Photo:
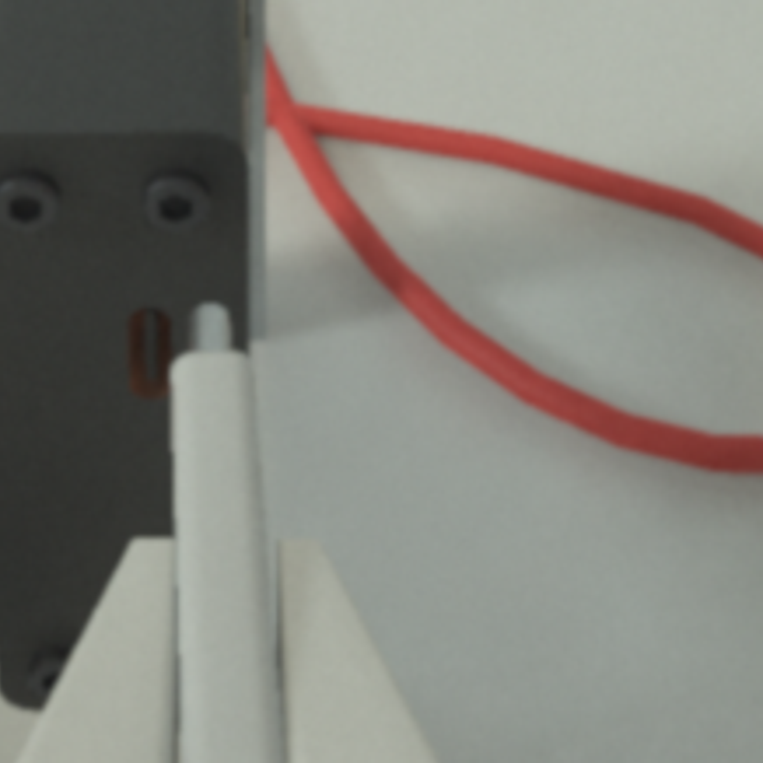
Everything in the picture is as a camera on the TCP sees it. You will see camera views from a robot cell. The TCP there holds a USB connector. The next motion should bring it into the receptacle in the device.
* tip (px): [209, 348]
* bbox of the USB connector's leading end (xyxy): [190, 302, 228, 394]
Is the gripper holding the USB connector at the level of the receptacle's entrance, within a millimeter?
no
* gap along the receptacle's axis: 9.0 mm
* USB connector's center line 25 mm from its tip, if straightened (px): [210, 688]
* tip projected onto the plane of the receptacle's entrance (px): [209, 253]
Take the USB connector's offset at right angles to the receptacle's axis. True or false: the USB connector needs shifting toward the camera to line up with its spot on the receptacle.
False
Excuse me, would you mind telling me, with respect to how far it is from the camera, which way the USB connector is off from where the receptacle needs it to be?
Too near the camera
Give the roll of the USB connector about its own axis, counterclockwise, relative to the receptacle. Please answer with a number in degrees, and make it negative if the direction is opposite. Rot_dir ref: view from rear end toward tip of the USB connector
0
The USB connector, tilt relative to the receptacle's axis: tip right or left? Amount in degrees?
left, 2 deg
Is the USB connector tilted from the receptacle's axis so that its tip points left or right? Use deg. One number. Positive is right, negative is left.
-2
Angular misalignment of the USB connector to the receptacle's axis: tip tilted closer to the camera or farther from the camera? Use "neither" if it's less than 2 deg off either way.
neither
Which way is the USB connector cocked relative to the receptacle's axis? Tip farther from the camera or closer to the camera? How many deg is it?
0 deg
